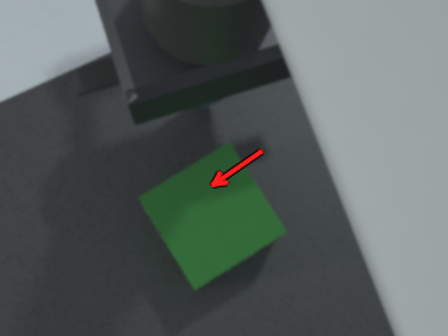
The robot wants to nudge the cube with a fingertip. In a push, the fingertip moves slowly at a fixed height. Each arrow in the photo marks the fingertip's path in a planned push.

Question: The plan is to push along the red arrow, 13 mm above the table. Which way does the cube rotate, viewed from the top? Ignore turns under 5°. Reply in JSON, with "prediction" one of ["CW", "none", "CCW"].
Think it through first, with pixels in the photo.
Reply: The push goes from (260, 151) to (213, 184).
In the photo, it goes mostly left.
The center of mass is at (211, 220).
The push's line passes above the center of mass.
Pushing left, above the center of mass, turns it counterclockwise.
Answer: {"prediction": "CCW"}
